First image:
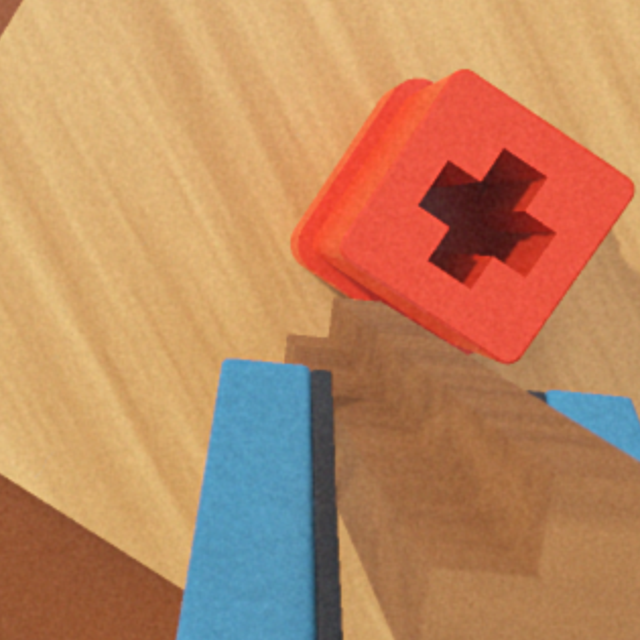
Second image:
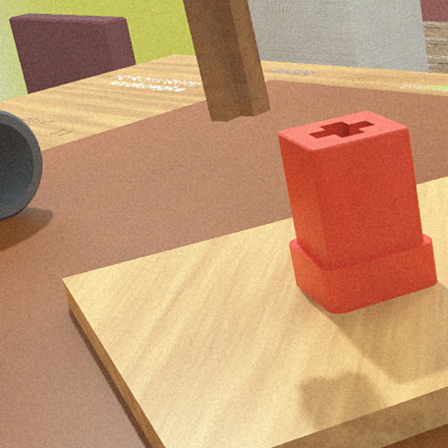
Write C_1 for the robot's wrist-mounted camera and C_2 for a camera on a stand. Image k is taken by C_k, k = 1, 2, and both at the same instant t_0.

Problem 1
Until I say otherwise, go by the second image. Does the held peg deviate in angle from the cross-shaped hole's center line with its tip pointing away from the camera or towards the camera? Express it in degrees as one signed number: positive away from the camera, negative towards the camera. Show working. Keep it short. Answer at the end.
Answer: If it were straight, the held peg would be seen about 78° from end-on
It's seen about 77° from end-on
Its back end leans 78 - 77 = 1° towards the camera, so its tip points away from the camera
So: 1
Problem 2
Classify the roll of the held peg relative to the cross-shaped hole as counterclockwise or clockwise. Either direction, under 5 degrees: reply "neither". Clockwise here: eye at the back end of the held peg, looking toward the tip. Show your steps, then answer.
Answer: Across its tip, its midline runs from (219,121) to (261,103)
Matched to the cross-shaped hole, that would run from (211,119) to (269,104)
So it's rolled about 27° counterclockwise
So: Counterclockwise
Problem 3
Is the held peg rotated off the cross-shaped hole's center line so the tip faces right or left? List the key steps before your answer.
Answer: Tip at (240,112)
20 mm back along its center line: (221,25)
If it were straight, that would be at (224,24)
The difference has a component of 3.3 px left
At about 4.59 px/mm, that's 3.3 / 4.59 = 0.7 mm
Its back end leans asin(0.7 / 20) = 2° that way, so its tip points right
So: Right
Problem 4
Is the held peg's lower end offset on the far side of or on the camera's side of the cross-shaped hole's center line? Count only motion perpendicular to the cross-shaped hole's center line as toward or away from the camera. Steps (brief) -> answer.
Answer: The second image: tip at (240,112), cross-shaped hole at (341,129)
The first image: tip at (348,363), cross-shaped hole at (487,219)
Let g be the gap along the axis, d the offset away from the second image's camera, and s the offset to the right in the second image
s ≈ -22.1 mm
In the second image it looks 7.0 mm out along the axis: 0.97 g + 0.24 d + 0.01 s = 7.0
In the first image it looks 15.0 mm across the axis (down is positive): -0.79 d - 0.62 s = 15.0
Solving: g = 7.9 mm, d = -1.6 mm
So: Camera's side
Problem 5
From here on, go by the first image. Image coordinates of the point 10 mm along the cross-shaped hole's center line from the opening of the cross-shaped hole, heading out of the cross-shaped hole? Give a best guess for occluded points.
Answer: (510,218)
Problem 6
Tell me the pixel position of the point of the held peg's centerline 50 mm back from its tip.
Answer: (426,453)
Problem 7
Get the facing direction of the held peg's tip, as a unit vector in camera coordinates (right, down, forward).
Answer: [0.05, -0.19, 0.98]
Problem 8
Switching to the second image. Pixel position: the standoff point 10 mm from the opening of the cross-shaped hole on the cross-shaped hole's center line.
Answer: (335,87)
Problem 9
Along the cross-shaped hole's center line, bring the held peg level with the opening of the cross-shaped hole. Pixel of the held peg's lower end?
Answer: (247,145)
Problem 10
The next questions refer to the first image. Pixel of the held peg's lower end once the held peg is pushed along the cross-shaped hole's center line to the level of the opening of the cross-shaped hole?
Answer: (339,356)
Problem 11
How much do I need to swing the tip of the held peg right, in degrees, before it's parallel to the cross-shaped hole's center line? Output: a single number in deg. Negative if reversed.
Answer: -1
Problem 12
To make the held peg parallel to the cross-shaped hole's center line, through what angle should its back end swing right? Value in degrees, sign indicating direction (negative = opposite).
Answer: 1
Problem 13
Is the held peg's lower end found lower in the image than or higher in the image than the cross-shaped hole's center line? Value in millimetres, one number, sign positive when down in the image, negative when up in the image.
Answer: 15.3
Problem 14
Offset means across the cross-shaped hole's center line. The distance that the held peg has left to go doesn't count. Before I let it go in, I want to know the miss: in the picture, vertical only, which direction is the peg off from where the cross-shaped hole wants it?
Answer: Down
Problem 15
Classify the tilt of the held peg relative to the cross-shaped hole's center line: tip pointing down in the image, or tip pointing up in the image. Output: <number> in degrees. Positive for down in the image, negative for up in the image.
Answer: -2
